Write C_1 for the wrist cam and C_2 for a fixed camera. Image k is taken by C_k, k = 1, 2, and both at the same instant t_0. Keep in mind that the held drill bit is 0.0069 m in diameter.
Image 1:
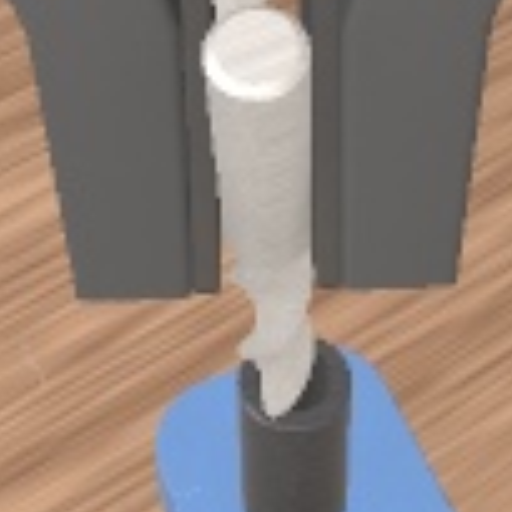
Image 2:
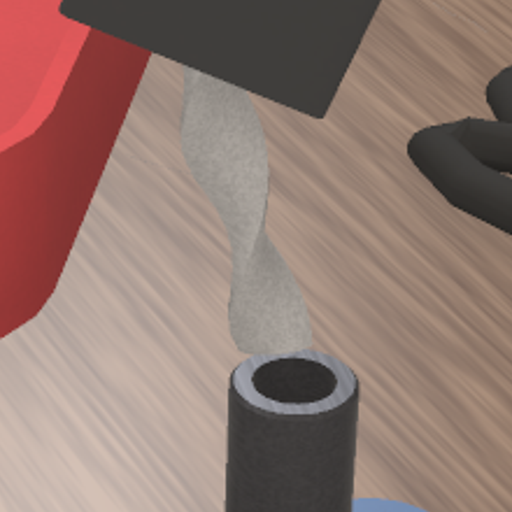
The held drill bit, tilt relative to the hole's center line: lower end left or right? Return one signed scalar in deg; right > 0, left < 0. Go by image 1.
1
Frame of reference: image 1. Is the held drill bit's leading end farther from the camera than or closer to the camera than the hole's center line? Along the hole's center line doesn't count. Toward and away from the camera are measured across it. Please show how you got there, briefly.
Image 1: lower end at (278, 382), hole at (294, 379)
Image 2: lower end at (274, 345), hole at (294, 380)
Let g be the gap along the axis, d the offset away from image 1's camera, and s the offset to the right in image 1
s ≈ -1.6 mm
In image 1 it looks -0.3 mm out along the axis: 0.56 g + 0.83 d + 0.01 s = -0.3
In image 2 it looks 2.9 mm out along the axis: 0.84 g - 0.05 d - 0.54 s = 2.9
Solving: g = 2.3 mm, d = -1.9 mm
Final answer: closer
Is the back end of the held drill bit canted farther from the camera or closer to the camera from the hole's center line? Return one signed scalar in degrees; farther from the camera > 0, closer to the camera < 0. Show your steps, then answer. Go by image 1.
If it were straight, the held drill bit would be seen about 34° from end-on
It's seen about 19° from end-on
Its back end leans 34 - 19 = 15° closer to the camera, so its lower end points farther from the camera
Final answer: -15
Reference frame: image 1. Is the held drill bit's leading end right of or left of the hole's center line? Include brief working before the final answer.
Lower end at (278, 382), hole at (294, 379)
Gap along the axis ≈ 2.3 mm
Pushed straight in, it lands at (278, 396)
Its miss has a component of 16.2 px left
Scale that way ≈ 10.25 px/mm
Offset = 16.2 / 10.25 = 1.6 mm
Final answer: left
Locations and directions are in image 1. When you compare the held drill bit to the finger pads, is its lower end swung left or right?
right
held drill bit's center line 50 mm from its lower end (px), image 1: (262, 144)
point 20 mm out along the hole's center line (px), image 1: (294, 250)
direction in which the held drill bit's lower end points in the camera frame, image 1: [-0.01, 0.53, 0.85]
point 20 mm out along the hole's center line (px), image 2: (304, 175)
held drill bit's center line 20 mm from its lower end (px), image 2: (221, 138)
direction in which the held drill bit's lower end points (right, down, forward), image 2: [0.20, 0.85, 0.48]
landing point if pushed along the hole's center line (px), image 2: (273, 368)
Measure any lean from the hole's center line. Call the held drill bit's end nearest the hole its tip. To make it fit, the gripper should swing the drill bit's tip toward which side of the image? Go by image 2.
Left
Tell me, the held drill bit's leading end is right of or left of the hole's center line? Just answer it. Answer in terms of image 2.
left
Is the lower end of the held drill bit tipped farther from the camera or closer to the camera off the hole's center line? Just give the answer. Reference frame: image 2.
closer
